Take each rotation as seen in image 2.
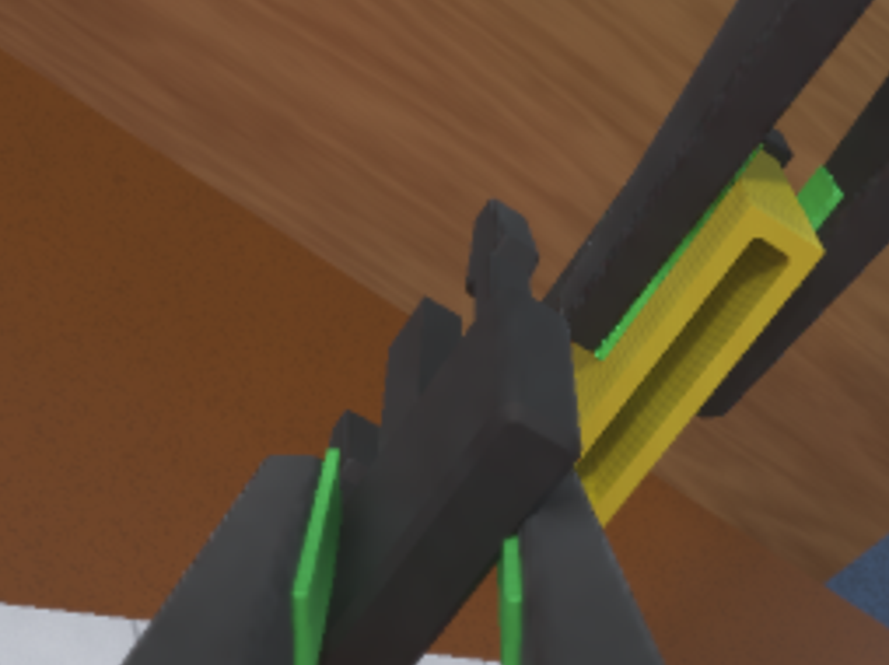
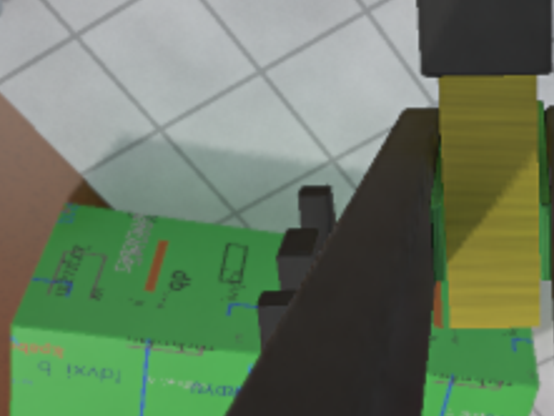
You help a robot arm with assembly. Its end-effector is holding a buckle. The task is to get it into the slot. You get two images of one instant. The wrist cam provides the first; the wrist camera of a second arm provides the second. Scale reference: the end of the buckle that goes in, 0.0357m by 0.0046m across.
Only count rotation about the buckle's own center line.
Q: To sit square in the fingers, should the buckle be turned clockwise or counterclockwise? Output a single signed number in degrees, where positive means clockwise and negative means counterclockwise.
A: 32
